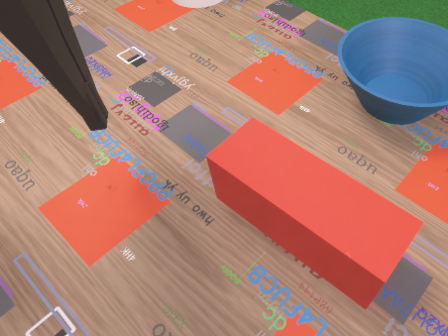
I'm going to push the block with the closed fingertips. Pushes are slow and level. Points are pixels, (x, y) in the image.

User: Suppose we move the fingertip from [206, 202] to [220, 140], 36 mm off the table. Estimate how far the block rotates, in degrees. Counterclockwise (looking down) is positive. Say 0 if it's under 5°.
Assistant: -14
